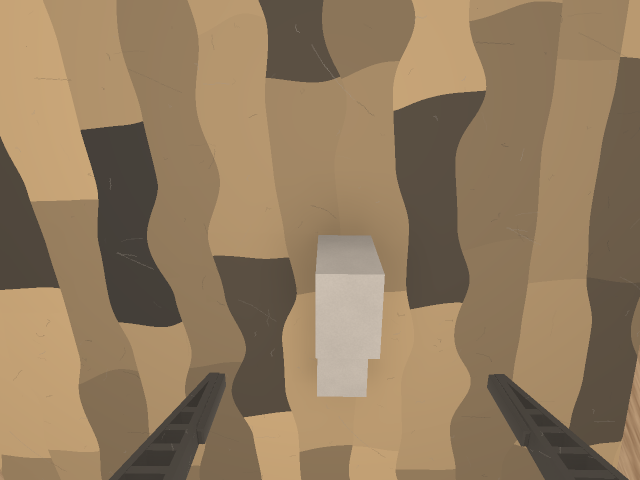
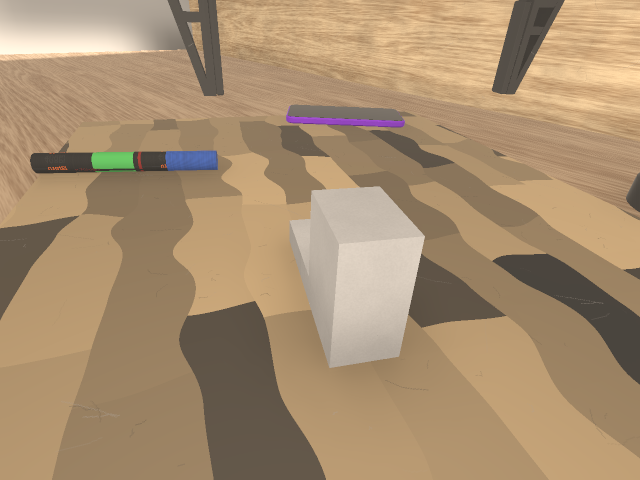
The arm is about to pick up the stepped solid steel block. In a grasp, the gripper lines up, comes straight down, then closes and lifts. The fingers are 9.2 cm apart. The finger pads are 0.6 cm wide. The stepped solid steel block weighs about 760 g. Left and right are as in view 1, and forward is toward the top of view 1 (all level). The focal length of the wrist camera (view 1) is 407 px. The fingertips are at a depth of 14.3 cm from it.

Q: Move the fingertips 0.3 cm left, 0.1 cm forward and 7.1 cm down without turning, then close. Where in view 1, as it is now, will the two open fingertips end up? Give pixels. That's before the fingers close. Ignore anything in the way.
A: (252, 292) and (430, 293)

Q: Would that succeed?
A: Yes

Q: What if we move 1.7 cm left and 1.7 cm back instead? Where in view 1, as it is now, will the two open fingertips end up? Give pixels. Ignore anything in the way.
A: (182, 417) and (434, 418)

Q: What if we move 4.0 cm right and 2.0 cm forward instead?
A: (338, 329) and (614, 330)

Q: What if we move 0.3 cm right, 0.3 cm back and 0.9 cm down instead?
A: (238, 371) and (484, 373)

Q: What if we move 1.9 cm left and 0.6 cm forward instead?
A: (169, 364) and (433, 365)
